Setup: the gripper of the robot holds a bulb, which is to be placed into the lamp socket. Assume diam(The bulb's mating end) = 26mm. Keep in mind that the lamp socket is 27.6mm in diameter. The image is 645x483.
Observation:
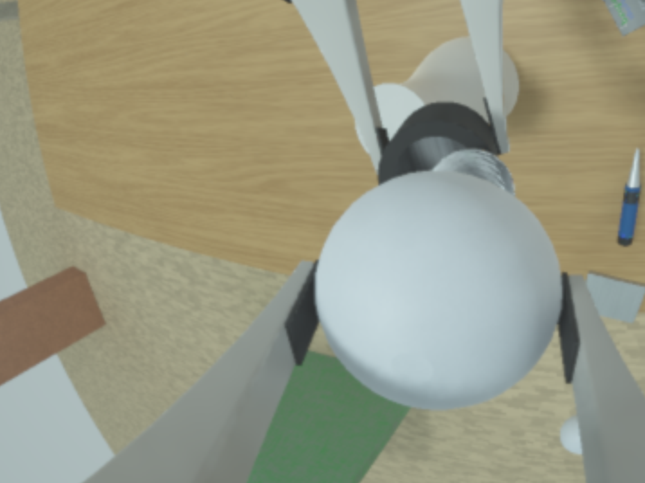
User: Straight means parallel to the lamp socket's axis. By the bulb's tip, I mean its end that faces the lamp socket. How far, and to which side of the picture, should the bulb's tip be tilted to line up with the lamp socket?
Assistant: 5° to the left

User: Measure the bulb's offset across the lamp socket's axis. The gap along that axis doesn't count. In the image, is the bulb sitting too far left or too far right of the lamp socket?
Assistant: Right

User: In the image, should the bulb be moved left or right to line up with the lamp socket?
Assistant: Left

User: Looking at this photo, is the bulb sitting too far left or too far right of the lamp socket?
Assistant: It's sitting too far right.

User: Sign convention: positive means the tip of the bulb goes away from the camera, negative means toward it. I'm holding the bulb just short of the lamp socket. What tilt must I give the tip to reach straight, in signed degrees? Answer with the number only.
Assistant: 2
